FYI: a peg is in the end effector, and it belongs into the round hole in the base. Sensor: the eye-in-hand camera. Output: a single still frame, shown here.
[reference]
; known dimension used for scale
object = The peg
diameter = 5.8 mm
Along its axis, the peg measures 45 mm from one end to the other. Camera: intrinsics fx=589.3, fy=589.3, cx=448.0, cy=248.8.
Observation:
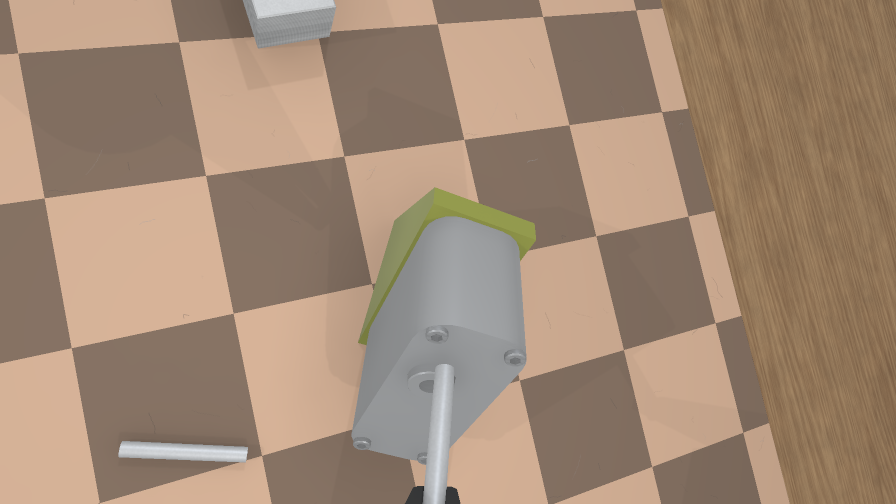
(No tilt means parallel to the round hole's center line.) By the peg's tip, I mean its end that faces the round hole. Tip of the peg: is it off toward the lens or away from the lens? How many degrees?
Toward the lens, 2°
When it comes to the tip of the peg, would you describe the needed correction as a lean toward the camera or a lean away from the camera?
Away
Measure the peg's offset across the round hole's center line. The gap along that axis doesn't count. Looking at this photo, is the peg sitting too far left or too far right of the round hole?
It's sitting too far right.
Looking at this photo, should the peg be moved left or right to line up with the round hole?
It should be moved left.
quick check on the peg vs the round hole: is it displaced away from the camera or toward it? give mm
toward the camera, 11.4 mm
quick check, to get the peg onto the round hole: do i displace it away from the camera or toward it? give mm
away from the camera, 11.4 mm
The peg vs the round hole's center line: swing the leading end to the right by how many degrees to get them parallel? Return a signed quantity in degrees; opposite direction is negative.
-1
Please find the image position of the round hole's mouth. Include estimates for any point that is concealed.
(430, 386)
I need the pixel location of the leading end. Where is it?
(444, 369)
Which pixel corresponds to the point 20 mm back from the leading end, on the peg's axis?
(439, 431)
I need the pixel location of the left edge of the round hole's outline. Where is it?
(419, 385)
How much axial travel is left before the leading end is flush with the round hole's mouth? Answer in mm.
1.1 mm
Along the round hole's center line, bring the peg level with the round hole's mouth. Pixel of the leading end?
(445, 366)
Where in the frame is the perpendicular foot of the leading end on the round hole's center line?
(430, 389)
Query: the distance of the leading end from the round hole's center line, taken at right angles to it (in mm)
12.1
